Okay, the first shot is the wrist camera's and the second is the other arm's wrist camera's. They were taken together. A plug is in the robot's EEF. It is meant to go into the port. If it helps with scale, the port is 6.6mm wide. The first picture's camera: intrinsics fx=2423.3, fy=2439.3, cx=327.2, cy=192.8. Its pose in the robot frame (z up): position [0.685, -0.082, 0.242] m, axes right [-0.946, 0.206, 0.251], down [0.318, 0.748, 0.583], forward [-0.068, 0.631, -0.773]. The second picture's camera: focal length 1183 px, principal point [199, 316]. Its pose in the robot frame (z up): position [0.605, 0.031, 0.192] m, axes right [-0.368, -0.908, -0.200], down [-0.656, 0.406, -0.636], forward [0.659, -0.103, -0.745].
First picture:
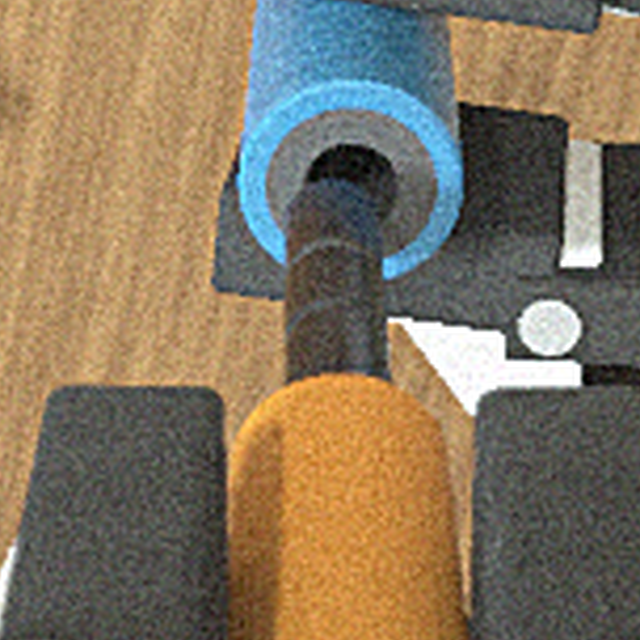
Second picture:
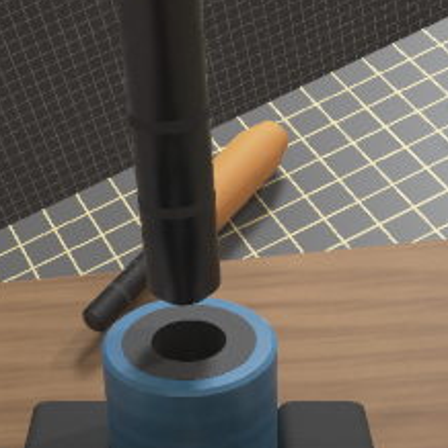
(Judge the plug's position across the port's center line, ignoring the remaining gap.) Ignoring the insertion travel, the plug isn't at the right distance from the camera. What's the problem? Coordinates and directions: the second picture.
It's too far from the camera.

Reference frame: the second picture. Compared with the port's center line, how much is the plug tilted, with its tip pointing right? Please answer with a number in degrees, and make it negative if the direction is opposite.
2

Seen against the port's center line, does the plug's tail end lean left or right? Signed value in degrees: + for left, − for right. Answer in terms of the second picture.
2

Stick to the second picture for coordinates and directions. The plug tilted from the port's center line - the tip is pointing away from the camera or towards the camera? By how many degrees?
Away, 2°

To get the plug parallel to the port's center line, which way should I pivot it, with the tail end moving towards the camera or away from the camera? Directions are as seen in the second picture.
Away
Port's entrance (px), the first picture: [351, 187]
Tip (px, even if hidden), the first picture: [331, 215]
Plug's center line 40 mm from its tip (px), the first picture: [344, 576]
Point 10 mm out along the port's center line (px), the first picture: [350, 253]
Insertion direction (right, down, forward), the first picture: [0.01, -0.43, 0.90]
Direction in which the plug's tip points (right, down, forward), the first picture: [-0.01, -0.46, 0.89]
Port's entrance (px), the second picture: [188, 340]
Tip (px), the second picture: [185, 291]
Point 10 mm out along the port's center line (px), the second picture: [184, 241]
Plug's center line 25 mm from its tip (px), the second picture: [159, 11]
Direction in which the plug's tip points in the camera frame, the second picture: [0.07, 0.82, 0.57]
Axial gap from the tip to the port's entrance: 4.3 mm
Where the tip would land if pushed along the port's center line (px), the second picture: [187, 332]
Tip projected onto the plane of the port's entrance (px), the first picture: [332, 187]
